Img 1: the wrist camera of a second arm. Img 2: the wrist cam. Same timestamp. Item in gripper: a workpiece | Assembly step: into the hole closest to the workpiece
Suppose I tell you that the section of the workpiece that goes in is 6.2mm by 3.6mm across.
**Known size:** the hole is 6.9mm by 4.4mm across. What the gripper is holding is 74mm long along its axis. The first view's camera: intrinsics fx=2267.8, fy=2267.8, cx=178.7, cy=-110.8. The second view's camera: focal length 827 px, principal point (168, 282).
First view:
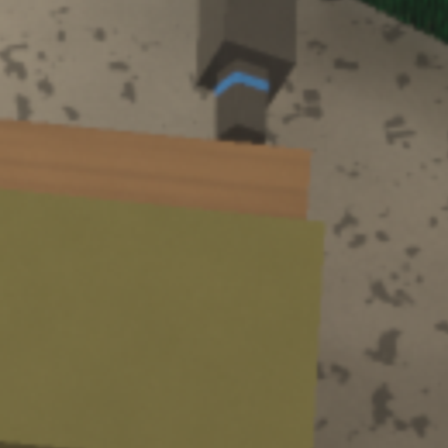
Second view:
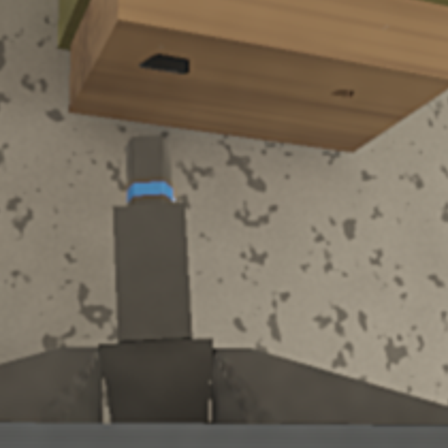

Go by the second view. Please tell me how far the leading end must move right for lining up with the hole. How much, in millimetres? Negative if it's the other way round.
2.7
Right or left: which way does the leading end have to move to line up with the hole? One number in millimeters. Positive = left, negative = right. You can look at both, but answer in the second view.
-2.7
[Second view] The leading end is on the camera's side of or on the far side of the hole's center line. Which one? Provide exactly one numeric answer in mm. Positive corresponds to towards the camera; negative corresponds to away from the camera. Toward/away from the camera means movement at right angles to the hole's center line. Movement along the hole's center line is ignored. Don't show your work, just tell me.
-1.0
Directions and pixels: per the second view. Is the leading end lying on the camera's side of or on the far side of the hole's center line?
far side
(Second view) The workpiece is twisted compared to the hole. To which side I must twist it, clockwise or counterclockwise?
Clockwise
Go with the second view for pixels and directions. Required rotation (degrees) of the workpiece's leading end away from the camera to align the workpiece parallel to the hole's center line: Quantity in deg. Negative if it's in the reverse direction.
1
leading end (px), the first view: (245, 138)
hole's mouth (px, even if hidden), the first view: (218, 196)
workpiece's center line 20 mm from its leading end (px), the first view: (247, 16)
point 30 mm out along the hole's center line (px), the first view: (238, 8)
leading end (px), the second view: (147, 140)
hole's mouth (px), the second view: (167, 63)
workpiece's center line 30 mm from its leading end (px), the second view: (157, 362)
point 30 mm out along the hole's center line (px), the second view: (166, 278)
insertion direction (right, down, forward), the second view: [0.01, -0.98, 0.22]
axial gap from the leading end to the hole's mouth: 10.7 mm
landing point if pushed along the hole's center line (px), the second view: (147, 66)
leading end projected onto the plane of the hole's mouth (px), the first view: (238, 209)
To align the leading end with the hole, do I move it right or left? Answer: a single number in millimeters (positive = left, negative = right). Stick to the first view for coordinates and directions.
2.3
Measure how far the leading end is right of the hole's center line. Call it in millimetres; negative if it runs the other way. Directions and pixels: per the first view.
2.3
